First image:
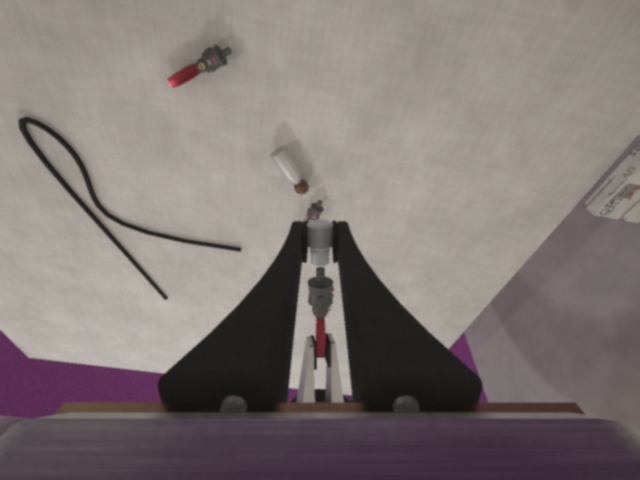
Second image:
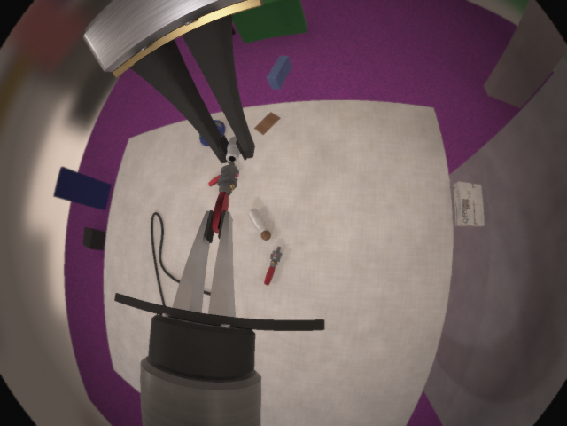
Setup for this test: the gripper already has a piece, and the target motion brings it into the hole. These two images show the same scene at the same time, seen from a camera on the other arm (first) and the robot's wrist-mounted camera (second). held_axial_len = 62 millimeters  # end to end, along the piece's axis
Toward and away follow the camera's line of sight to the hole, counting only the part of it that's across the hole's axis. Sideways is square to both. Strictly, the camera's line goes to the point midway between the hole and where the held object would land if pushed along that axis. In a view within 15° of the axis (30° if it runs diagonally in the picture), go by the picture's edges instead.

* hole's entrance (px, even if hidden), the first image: [319, 262]
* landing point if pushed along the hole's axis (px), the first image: [320, 261]
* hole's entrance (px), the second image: [231, 158]
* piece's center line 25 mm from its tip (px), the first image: [320, 305]
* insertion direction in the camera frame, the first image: [0.00, -0.93, -0.36]
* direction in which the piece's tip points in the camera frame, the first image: [0.00, -0.93, -0.36]
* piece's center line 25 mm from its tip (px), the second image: [226, 187]
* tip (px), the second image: [231, 164]
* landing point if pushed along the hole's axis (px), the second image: [232, 160]
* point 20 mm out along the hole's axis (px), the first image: [319, 293]
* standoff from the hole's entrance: 5 mm
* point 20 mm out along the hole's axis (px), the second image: [227, 176]
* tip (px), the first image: [320, 268]
